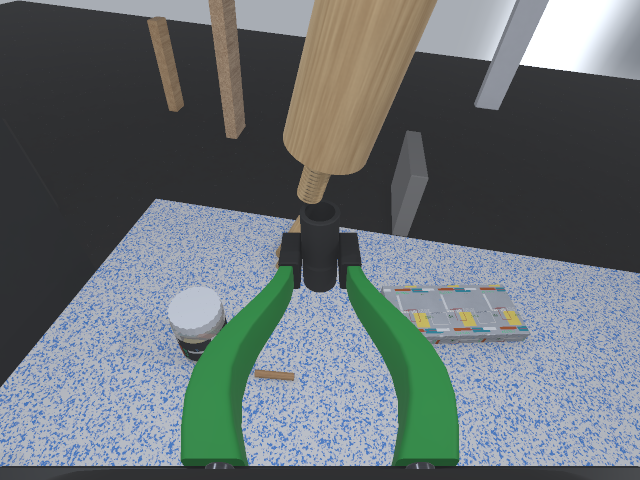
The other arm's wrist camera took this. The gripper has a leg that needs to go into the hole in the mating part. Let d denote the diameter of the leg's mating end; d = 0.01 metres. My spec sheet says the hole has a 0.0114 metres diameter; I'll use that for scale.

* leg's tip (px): (309,195)
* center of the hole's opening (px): (319,211)
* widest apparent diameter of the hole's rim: 31 px
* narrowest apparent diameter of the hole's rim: 20 px
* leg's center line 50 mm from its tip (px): (355,58)
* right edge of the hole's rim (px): (335,211)
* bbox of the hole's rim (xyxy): [304, 201, 335, 221]
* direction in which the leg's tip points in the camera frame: [-0.26, 0.61, 0.75]
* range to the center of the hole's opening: 12.2 cm
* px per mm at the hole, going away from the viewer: 1.7
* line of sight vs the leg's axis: 48 deg
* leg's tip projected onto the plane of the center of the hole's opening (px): (309,201)

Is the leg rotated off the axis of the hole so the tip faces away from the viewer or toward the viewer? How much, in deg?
away, 6 deg

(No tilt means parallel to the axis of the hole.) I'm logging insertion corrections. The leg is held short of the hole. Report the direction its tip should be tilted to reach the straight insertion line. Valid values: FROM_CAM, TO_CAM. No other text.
TO_CAM

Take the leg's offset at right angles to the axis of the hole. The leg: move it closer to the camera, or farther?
Closer
